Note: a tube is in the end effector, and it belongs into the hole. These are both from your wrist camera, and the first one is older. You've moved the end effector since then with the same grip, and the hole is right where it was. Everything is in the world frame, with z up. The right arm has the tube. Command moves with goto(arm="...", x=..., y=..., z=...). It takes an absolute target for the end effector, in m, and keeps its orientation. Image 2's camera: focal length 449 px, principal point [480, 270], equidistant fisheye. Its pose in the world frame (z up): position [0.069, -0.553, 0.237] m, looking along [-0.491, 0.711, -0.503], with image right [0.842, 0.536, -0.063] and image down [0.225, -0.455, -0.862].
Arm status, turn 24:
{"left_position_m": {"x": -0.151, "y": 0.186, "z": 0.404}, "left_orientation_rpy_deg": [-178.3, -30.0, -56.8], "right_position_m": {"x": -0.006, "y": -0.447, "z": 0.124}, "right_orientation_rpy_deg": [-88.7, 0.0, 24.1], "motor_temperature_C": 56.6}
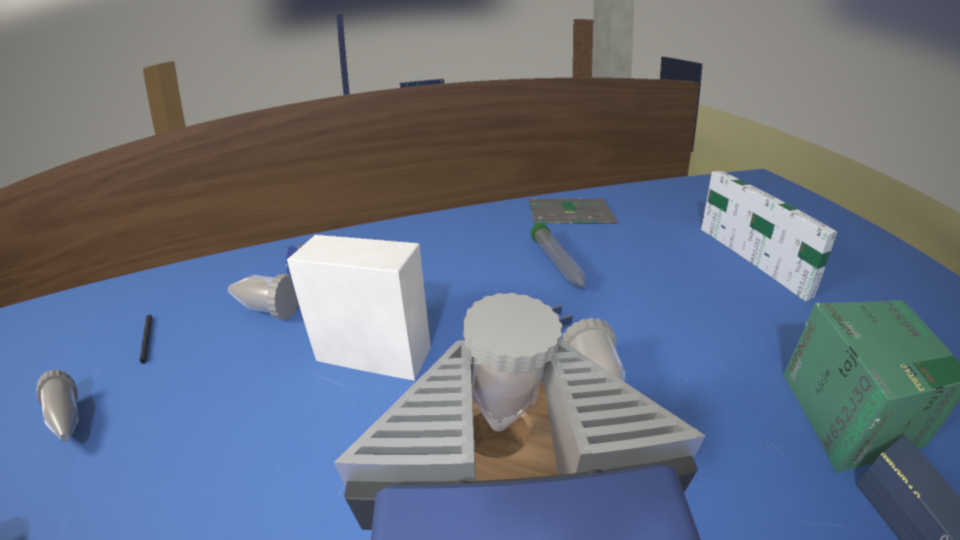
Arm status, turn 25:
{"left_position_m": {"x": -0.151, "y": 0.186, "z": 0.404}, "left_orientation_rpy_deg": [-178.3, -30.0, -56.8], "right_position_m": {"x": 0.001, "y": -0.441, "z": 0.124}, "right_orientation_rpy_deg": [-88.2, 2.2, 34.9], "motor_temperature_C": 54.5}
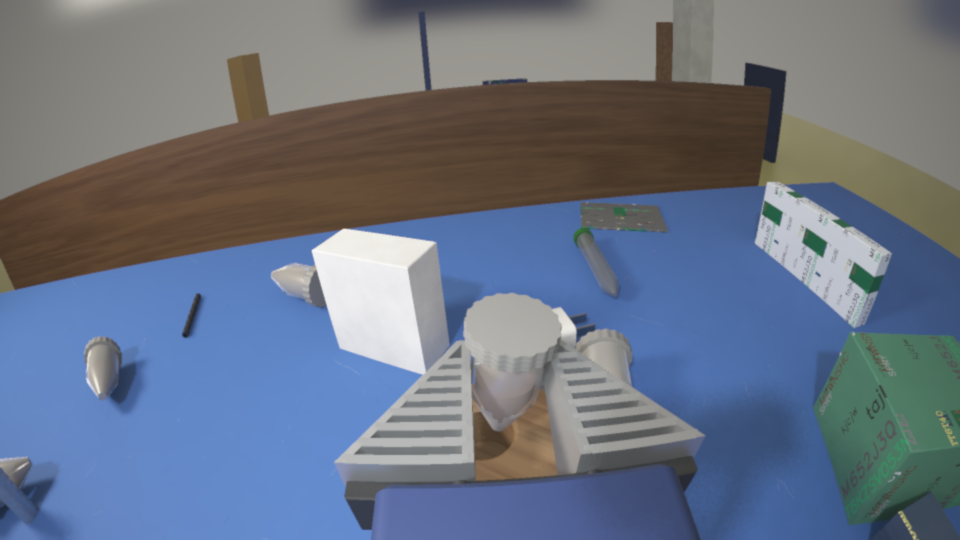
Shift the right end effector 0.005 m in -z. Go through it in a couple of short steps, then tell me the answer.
Now at {"x": 0.001, "y": -0.441, "z": 0.124}
Move by {"x": 0.000, "y": 0.000, "z": -0.005}
x: 0.001 + 0.000 = 0.001
y: -0.441 + 0.000 = -0.441
z: 0.124 - 0.005 = 0.119
Answer: goto(arm="right", x=0.001, y=-0.441, z=0.119)
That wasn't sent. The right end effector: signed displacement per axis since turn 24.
{"x": 0.007, "y": 0.006, "z": 0.000}
